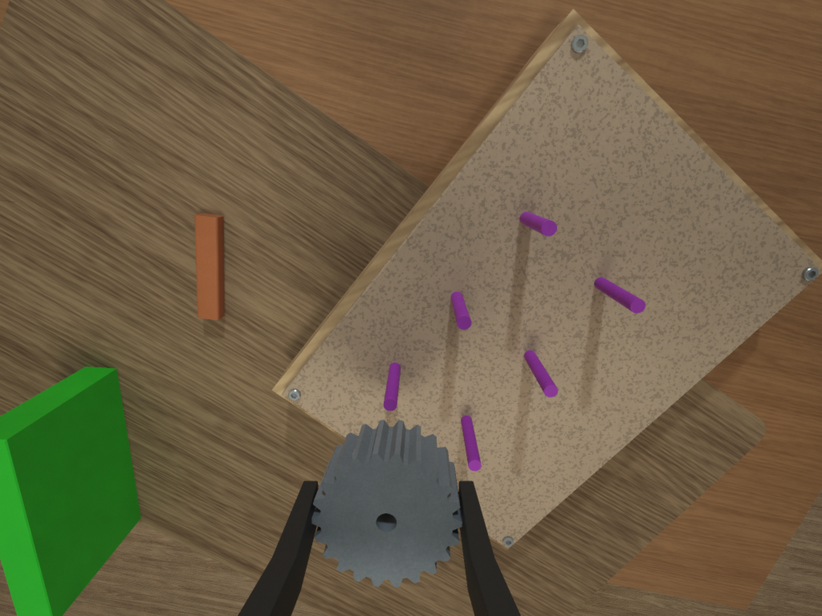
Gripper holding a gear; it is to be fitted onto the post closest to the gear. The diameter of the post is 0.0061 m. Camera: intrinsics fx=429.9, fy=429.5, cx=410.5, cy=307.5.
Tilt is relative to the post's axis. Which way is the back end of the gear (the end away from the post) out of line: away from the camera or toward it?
Toward it
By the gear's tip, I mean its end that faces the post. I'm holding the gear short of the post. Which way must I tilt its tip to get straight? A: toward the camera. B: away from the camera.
A
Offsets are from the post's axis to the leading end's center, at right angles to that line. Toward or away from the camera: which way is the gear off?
Away from the camera
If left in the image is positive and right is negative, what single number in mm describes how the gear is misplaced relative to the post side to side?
-4 mm
